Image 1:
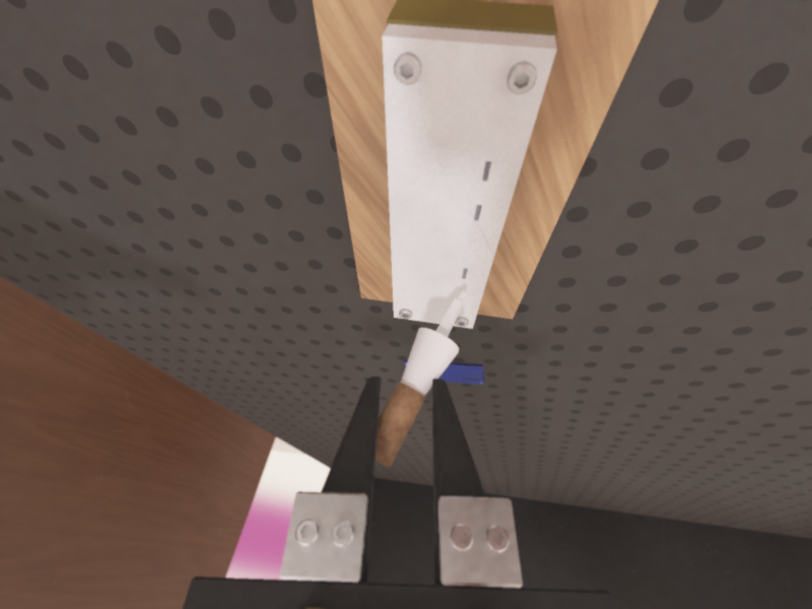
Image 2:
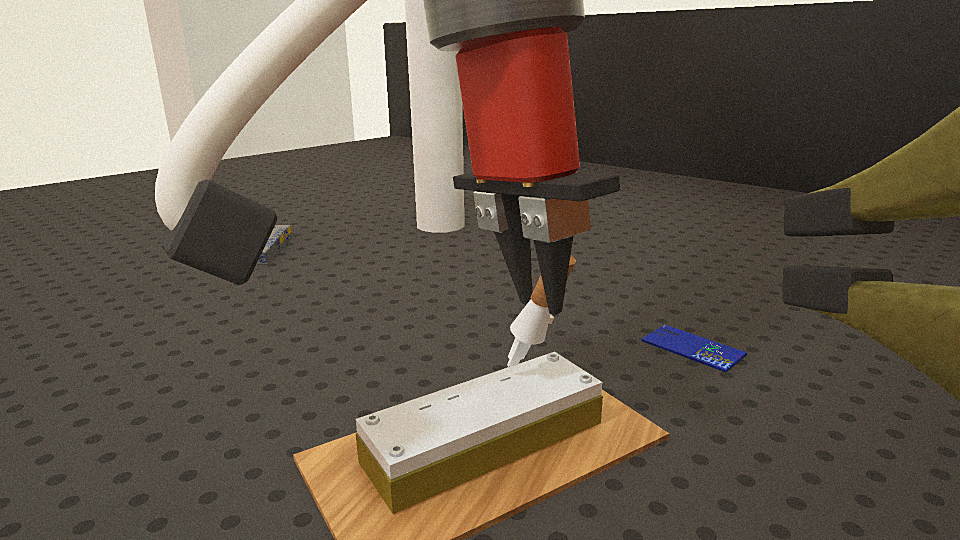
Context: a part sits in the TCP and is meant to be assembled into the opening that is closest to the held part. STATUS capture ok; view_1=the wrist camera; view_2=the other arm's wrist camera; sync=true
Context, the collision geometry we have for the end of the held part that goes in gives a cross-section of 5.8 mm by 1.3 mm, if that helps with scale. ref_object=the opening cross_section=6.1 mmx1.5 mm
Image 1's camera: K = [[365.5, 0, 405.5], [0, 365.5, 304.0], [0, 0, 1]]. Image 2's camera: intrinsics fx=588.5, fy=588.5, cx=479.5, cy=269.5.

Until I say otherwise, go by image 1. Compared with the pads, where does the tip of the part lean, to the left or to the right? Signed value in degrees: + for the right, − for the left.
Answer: 27

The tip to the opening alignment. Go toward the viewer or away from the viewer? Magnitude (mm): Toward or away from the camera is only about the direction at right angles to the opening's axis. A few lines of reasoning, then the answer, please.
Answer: Image 1: tip at [463, 293], opening at [464, 273]
Image 2: tip at [512, 365], opening at [505, 379]
Let g be the gap along the axis, d the offset away from image 1's camera, and s the offset to the right in image 1
s ≈ 0.3 mm
In image 1 it looks 7.2 mm out along the axis: 0.76 g + 0.64 d = 7.2
In image 2 it looks 3.0 mm across the axis (right is positive): 0.78 d - 0.63 s = 3.0
Solving: g = 6.0 mm, d = 4.1 mm
Answer: 4.1 mm toward

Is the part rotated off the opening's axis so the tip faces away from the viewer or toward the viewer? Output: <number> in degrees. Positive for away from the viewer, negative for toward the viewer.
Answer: -9

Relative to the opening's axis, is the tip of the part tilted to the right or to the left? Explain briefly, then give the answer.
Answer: Tip at [463, 293]
50 mm back along its center line: [396, 420]
If it were straight, that would be at [450, 432]
The difference has a component of 57.1 px to the left
At about 3.33 px/mm, that's 57.1 / 3.33 = 17.1 mm
Its tail end leans asin(17.1 / 50) = 20° that way, so its tip points to the right
Answer: right
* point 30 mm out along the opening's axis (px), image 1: [457, 346]
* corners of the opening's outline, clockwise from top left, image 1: [463, 268], [467, 268], [465, 279], [461, 278]
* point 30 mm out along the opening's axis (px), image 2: [506, 322]
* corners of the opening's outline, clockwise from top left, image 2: [499, 380], [510, 376], [512, 378], [501, 381]
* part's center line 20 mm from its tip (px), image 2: [527, 333]
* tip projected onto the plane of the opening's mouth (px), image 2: [512, 376]
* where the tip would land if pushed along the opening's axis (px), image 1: [464, 280]
